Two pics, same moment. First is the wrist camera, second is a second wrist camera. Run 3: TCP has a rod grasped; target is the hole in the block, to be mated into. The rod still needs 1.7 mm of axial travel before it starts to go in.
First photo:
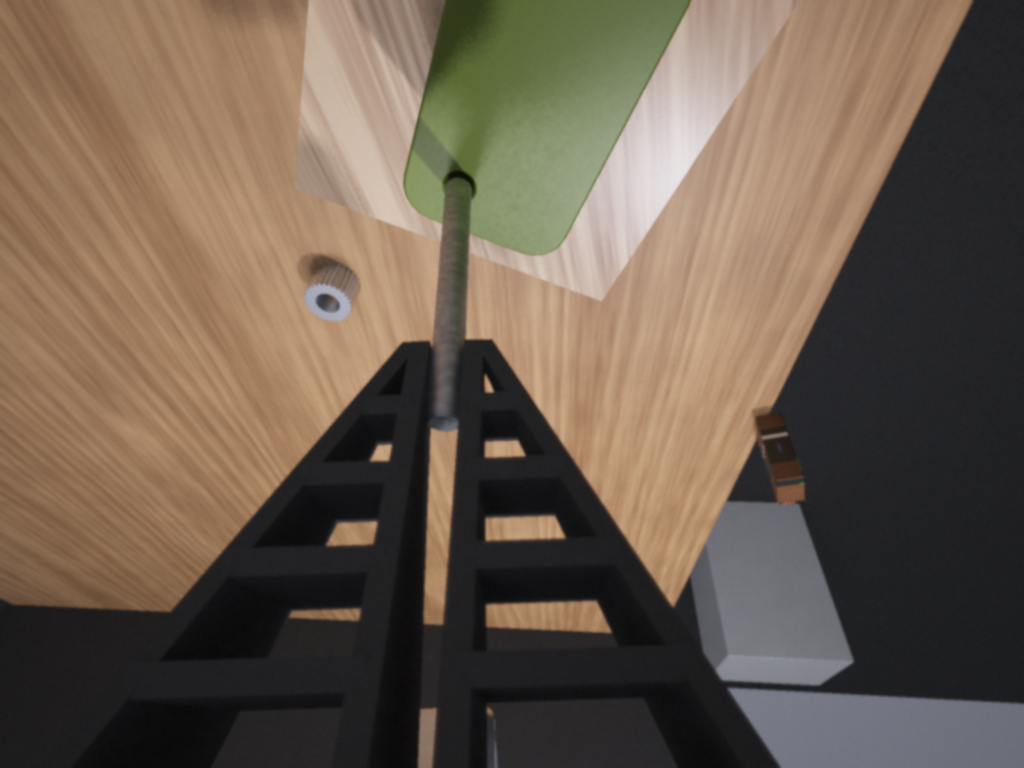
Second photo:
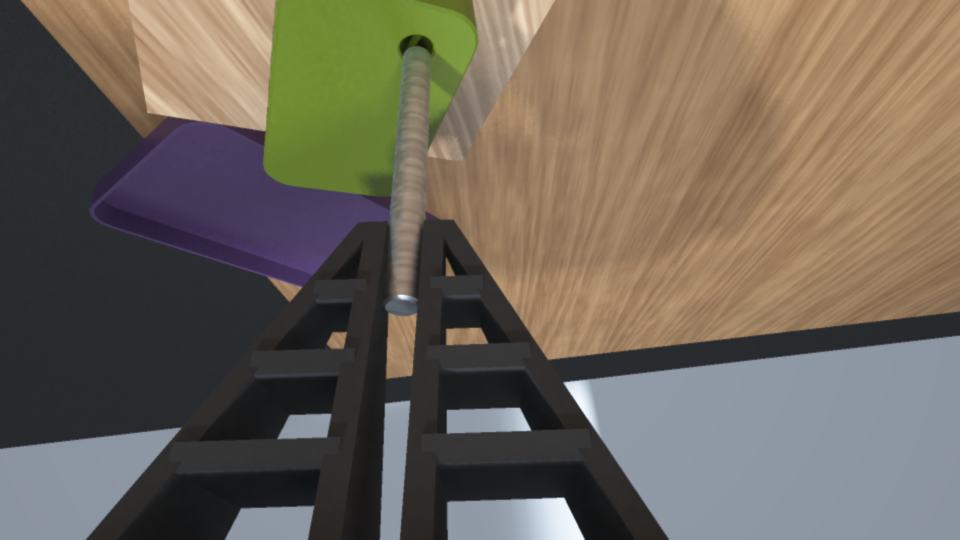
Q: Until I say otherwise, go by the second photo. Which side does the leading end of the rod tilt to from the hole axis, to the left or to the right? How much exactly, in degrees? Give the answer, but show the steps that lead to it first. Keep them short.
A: Leading end at (417, 57)
50 mm back along its center line: (405, 250)
If it were straight, that would be at (435, 272)
The difference has a component of 26.9 px to the left
At about 6.14 px/mm, that's 26.9 / 6.14 = 4.4 mm
Its back end leans asin(4.4 / 50) = 5° that way, so its leading end points to the right
Final answer: right, 5 degrees
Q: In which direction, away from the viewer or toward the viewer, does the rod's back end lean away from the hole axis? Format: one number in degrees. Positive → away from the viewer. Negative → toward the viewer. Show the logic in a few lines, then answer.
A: Leading end at (417, 57)
50 mm back along its center line: (405, 250)
If it were straight, that would be at (435, 272)
The difference has a component of 20.0 px toward the viewer
At about 2.78 px/mm, that's 20.0 / 2.78 = 7.2 mm
Its back end leans asin(7.2 / 50) = 8° that way, so its leading end points away from the viewer
Final answer: -8
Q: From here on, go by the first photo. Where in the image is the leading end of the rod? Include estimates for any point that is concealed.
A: (458, 188)
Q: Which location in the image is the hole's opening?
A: (459, 187)
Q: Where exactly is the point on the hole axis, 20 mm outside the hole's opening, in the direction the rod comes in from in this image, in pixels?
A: (446, 234)
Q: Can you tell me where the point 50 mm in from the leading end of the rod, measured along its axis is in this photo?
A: (447, 370)
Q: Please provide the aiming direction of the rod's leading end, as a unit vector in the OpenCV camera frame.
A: [-0.03, -0.83, 0.56]
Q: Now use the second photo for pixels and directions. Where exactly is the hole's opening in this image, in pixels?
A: (416, 49)
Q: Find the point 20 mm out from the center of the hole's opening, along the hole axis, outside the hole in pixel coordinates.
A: (422, 124)
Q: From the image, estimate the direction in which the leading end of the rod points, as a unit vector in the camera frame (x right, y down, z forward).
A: [-0.03, -0.83, 0.56]
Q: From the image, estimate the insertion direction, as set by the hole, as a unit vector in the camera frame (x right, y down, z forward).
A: [-0.11, -0.89, 0.43]
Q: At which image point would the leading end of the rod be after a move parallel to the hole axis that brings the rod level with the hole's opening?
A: (416, 51)
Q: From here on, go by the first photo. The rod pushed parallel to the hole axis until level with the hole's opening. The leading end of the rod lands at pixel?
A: (459, 185)
